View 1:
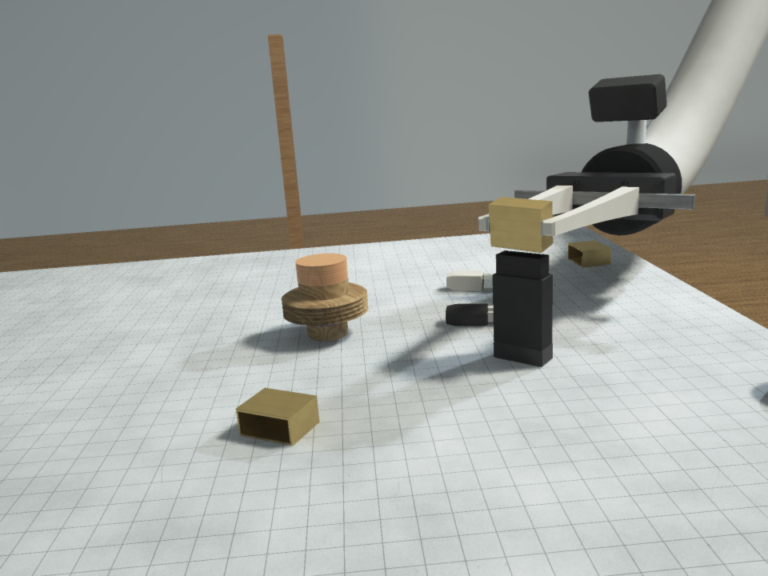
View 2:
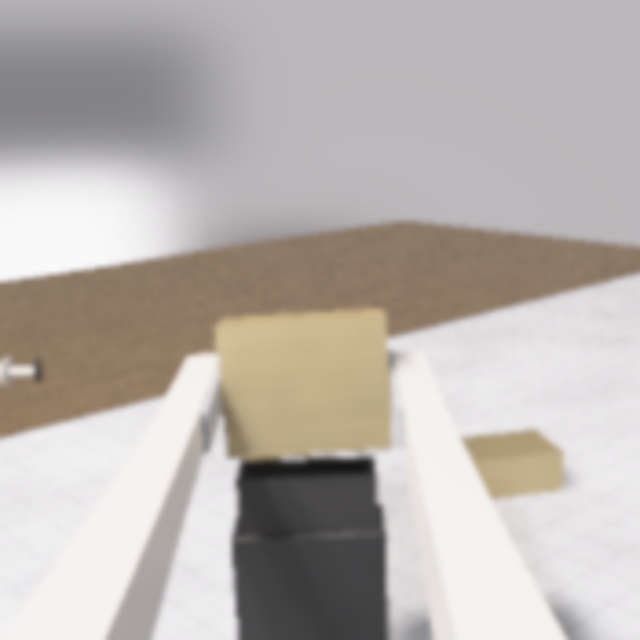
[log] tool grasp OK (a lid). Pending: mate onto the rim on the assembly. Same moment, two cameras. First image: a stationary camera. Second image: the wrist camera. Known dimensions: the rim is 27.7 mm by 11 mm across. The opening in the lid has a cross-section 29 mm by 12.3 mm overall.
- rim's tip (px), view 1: (522, 254)
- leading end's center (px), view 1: (521, 245)
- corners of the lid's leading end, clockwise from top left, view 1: (490, 246), (502, 238), (553, 244), (541, 253)
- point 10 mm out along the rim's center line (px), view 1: (521, 237)
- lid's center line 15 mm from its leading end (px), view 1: (520, 220)
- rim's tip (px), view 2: (306, 466)
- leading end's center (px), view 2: (310, 446)
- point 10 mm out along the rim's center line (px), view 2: (304, 419)
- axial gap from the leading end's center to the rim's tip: 5 mm
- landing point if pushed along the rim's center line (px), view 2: (312, 469)
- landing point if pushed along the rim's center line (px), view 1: (521, 253)
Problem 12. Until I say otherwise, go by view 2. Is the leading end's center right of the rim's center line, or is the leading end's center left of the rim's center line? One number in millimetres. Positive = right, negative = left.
+1
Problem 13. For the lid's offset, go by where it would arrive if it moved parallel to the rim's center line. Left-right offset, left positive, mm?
-1 mm
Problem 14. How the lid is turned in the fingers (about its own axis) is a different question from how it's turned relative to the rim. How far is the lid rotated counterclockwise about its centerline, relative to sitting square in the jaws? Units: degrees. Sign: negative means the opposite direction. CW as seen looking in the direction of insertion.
0
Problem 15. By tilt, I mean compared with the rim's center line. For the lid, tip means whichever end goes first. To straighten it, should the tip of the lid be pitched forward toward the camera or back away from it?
The tip should be pitched back away from the camera.
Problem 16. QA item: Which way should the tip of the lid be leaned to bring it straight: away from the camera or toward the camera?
The tip should be leaned 7° away from the camera.
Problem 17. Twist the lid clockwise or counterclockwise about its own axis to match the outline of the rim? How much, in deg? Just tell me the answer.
0°
